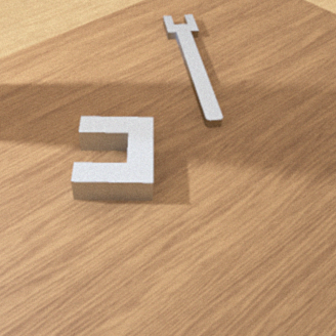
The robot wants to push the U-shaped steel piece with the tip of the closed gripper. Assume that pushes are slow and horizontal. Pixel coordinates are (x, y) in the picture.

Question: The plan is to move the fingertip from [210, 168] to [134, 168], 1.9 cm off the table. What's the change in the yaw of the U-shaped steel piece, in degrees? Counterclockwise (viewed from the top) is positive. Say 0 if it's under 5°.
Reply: -19
